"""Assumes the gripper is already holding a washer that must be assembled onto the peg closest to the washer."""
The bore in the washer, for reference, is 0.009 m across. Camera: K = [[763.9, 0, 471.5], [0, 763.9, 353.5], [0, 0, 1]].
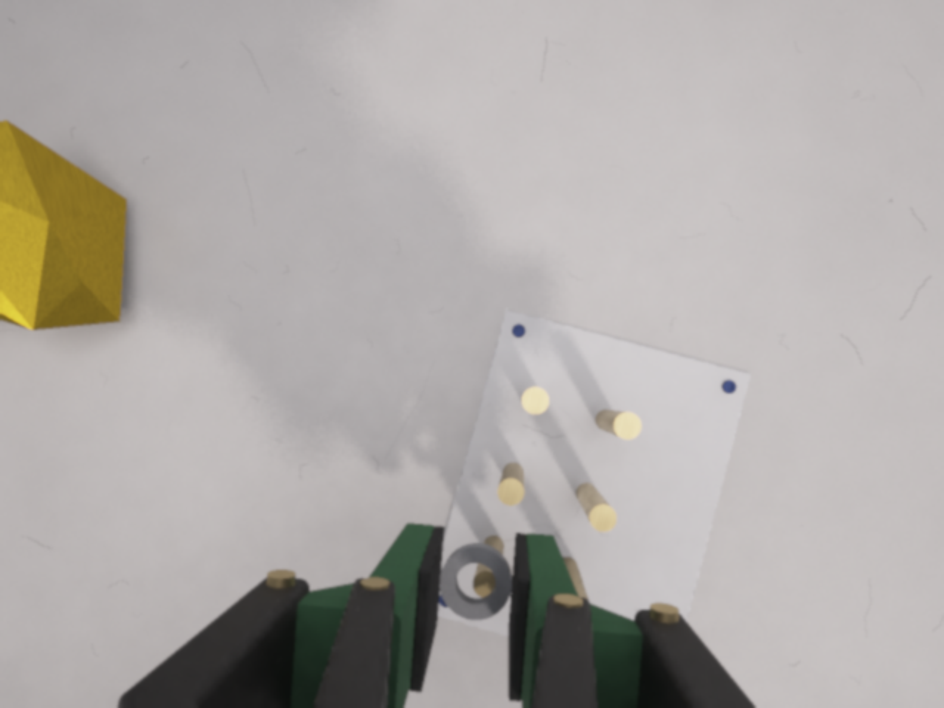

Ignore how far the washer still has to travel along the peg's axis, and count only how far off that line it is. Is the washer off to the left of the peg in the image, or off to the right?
It's off to the left.
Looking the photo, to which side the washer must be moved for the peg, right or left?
Right
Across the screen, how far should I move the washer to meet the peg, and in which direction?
1.7 mm to the right
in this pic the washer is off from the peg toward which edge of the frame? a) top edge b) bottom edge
a
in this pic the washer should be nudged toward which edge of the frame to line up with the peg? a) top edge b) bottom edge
b
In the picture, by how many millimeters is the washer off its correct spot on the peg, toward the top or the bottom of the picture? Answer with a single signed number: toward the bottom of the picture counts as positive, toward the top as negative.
-3.2 mm
